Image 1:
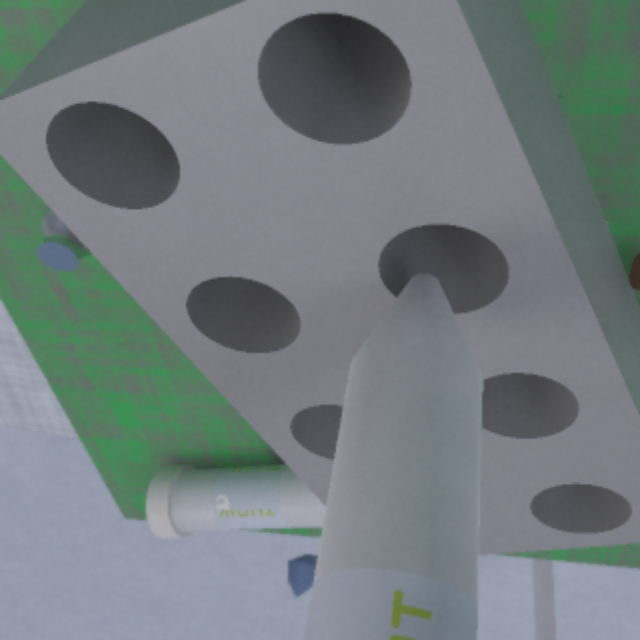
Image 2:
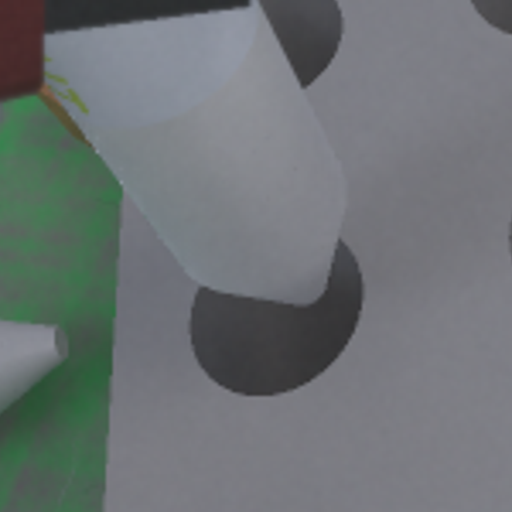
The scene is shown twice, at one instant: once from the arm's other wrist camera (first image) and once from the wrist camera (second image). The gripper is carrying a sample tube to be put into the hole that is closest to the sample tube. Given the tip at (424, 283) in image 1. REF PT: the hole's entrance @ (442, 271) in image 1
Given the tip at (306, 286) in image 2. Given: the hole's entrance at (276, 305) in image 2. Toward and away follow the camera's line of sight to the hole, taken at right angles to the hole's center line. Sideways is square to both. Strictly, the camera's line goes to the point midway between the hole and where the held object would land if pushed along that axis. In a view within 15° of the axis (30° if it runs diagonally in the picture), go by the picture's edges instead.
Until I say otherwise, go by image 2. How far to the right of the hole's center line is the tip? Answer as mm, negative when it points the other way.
5.5
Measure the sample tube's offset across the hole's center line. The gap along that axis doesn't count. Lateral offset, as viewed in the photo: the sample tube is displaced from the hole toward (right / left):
Right
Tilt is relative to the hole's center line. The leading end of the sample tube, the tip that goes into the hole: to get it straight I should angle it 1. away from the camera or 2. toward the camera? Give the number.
1
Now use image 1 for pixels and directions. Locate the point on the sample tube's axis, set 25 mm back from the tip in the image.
(415, 379)
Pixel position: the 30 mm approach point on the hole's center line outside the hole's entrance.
(434, 385)
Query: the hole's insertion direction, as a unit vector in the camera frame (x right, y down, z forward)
[0.13, -0.62, 0.77]
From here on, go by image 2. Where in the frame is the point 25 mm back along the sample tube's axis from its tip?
(257, 206)
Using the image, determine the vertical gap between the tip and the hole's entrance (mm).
0.3
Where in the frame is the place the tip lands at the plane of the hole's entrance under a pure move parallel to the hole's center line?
(306, 287)
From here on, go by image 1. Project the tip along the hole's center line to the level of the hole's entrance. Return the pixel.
(424, 282)
